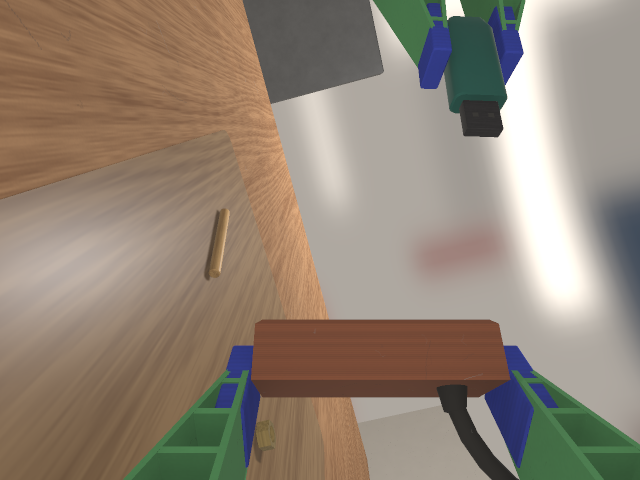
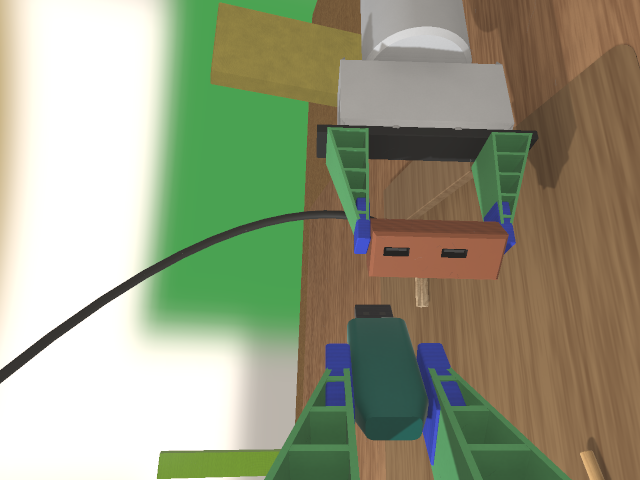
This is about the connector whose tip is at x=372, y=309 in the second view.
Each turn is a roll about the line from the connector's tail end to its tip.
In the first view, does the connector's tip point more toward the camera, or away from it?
Toward
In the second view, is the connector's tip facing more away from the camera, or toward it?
Away
